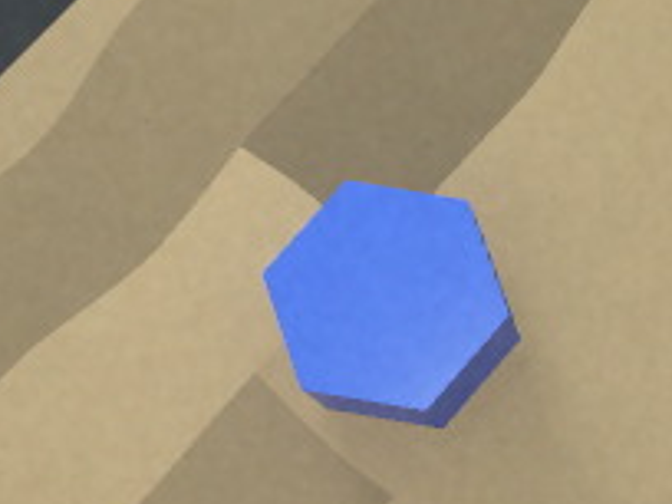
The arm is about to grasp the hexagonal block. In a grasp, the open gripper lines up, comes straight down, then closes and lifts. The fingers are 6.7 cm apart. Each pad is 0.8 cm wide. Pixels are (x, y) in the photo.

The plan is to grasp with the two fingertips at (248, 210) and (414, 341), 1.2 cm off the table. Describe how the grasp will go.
A finger hits the hexagonal block on the way in.
